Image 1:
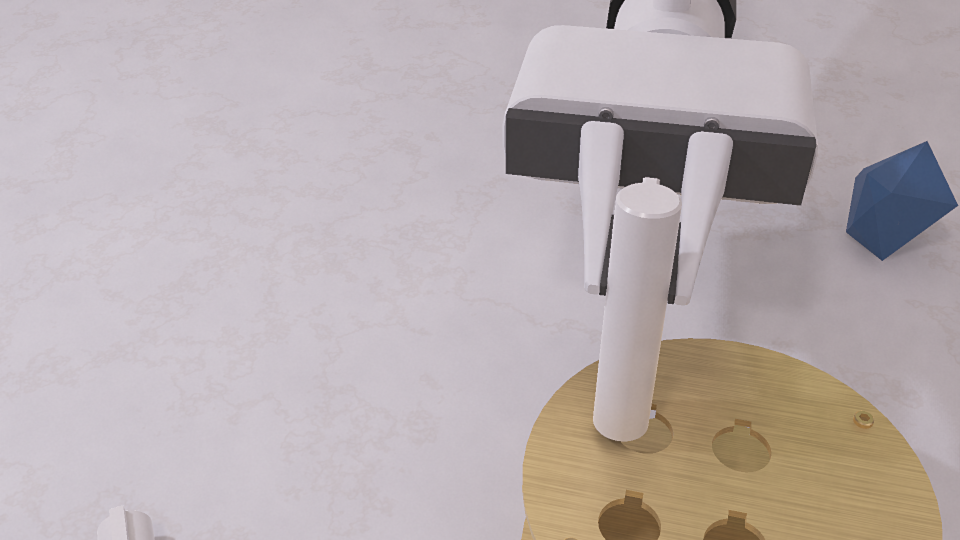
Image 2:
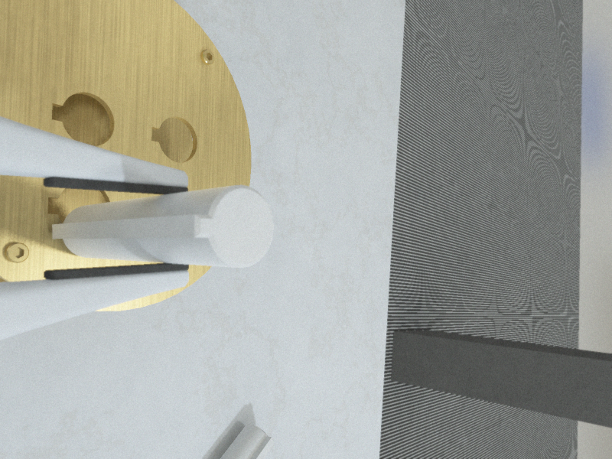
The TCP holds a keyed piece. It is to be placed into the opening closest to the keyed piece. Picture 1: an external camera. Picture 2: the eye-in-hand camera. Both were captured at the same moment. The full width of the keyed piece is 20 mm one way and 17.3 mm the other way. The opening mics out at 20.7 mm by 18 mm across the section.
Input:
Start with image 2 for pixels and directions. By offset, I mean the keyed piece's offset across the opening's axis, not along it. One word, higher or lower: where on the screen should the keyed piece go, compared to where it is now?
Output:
higher

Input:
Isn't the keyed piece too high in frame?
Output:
No

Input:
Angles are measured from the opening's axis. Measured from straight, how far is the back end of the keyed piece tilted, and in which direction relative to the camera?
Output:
5°, toward the camera

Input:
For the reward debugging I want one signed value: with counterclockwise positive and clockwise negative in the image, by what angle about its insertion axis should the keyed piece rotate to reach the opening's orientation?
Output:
-3°

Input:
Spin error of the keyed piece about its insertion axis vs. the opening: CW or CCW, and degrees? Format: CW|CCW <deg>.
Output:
CCW 3
